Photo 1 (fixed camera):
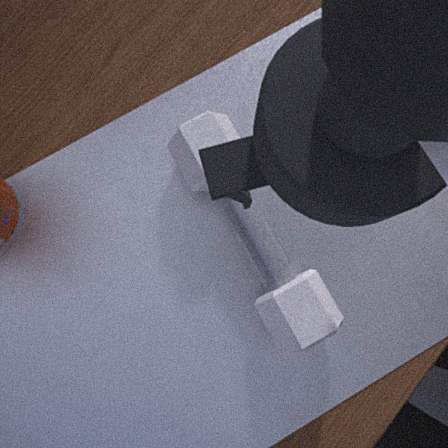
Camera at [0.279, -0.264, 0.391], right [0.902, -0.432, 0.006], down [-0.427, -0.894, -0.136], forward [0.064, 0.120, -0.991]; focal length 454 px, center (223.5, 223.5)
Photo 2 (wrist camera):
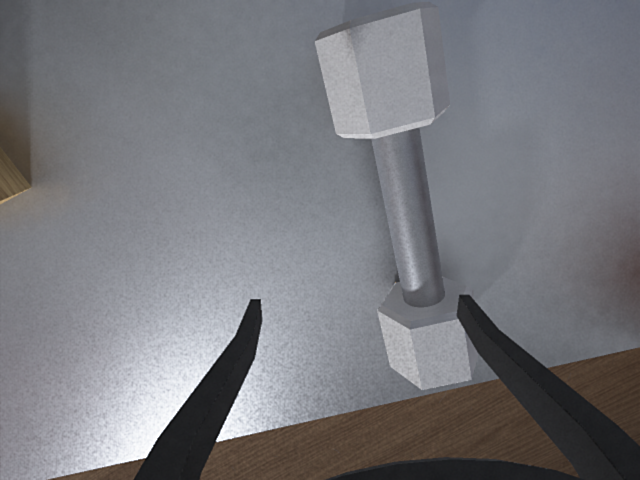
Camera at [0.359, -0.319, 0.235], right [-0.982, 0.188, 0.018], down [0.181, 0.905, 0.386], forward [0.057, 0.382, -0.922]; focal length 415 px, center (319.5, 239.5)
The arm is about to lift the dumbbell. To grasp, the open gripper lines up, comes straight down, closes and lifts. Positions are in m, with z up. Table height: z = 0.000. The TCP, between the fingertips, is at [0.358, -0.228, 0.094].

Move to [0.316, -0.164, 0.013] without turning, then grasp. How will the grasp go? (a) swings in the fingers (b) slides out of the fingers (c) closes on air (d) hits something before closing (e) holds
a

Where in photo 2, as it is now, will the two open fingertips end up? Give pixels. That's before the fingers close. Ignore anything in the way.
[365, 314] and [488, 311]

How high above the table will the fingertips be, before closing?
0.013 m

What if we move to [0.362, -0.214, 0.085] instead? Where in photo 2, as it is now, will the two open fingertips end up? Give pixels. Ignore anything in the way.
[262, 327] and [443, 323]

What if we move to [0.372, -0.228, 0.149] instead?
[187, 426] and [468, 419]

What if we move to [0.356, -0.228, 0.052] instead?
[275, 263] and [434, 259]

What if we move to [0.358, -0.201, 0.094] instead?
[277, 364] and [461, 360]
